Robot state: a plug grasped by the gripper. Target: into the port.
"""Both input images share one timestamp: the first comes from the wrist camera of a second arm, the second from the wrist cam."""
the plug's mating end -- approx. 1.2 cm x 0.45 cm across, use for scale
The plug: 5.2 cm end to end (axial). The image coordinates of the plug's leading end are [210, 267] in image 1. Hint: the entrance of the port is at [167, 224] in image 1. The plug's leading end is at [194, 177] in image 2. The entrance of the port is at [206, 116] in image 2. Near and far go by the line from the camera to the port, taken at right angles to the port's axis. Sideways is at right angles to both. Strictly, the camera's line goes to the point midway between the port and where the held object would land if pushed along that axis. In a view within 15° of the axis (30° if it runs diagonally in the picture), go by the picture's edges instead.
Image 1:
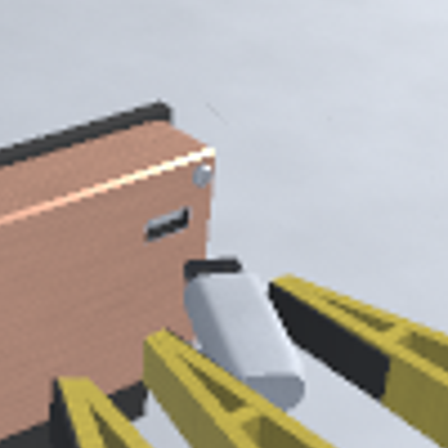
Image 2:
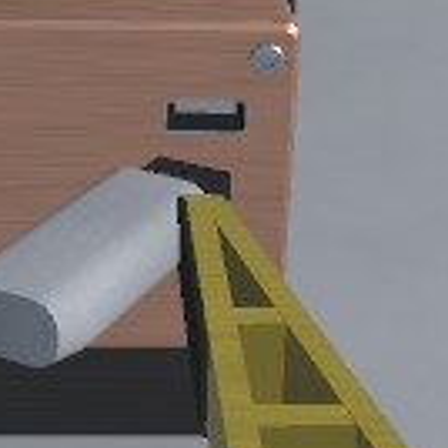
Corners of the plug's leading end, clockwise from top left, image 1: [184, 260], [236, 256], [236, 274], [183, 278]
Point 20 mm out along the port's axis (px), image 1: [225, 262]
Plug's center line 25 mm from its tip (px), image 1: [235, 323]
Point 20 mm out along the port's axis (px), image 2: [218, 177]
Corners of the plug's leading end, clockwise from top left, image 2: [158, 154], [232, 171], [230, 200], [157, 183]
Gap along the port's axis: 18.9 mm
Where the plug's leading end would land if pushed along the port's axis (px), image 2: [184, 119]
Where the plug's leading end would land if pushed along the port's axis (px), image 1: [156, 231]

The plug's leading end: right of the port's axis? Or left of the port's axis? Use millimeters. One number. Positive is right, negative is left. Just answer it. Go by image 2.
-3.5

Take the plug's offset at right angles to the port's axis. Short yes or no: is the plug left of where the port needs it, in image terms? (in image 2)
Yes

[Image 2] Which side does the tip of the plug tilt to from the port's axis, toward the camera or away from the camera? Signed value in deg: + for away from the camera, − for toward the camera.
13

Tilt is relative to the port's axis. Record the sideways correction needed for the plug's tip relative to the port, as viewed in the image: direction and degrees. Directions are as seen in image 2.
Left, 28°

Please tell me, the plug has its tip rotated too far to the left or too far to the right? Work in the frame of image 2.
Too far to the right.

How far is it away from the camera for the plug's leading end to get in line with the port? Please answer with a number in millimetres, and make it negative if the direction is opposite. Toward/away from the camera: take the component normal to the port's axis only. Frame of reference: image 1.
2.2
